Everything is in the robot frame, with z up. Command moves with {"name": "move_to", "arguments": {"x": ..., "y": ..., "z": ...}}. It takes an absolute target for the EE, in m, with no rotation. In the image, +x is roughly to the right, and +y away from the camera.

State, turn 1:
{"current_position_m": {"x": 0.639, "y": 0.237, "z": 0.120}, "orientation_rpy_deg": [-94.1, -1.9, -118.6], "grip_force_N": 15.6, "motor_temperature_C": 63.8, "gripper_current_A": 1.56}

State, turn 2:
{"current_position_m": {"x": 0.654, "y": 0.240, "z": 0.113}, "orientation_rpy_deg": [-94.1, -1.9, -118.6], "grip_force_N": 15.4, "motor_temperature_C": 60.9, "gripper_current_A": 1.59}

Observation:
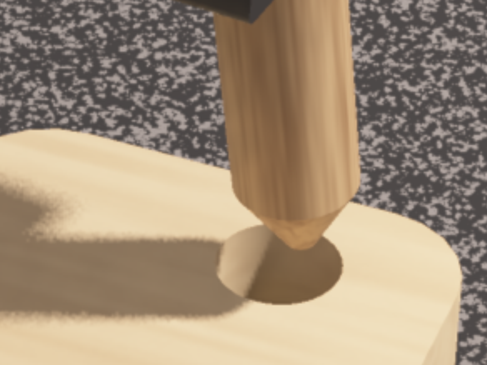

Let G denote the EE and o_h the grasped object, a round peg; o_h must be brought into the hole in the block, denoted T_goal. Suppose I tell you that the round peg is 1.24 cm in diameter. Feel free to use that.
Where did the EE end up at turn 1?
{"x": 0.639, "y": 0.237, "z": 0.120}

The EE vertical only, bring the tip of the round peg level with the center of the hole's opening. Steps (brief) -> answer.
Now at {"x": 0.654, "y": 0.240, "z": 0.113}
Move by {"x": 0.000, "y": 0.000, "z": -0.005}
x: 0.654 + 0.000 = 0.654
y: 0.240 + 0.000 = 0.240
z: 0.113 - 0.005 = 0.108
Answer: {"name": "move_to", "arguments": {"x": 0.654, "y": 0.240, "z": 0.108}}
